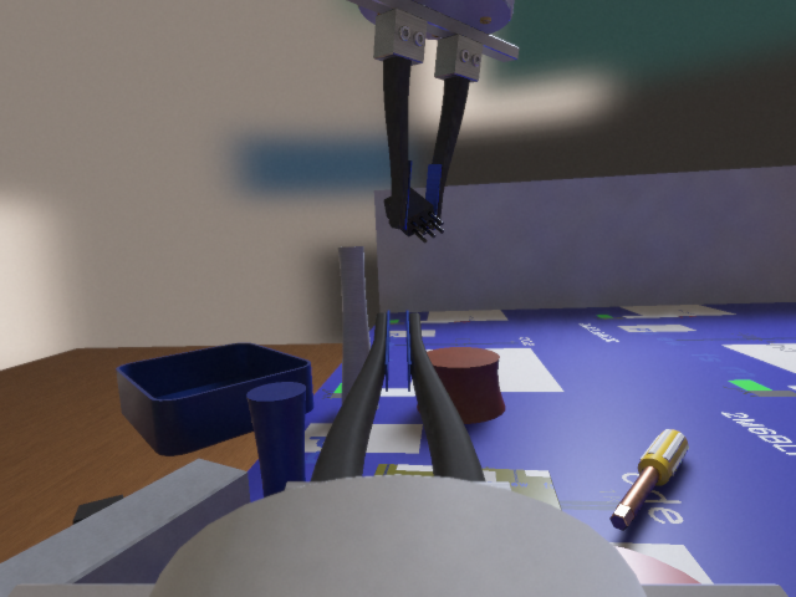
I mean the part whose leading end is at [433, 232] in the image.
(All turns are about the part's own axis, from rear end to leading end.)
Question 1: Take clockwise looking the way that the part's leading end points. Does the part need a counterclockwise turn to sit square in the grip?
yes
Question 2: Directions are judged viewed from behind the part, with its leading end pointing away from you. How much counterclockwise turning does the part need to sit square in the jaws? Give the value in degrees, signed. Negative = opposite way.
31.0
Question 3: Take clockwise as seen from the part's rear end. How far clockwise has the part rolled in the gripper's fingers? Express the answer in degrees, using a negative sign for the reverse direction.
31.0
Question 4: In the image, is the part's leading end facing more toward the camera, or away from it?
toward
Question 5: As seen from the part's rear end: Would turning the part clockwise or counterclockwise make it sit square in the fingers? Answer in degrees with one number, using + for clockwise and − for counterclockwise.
-31.0
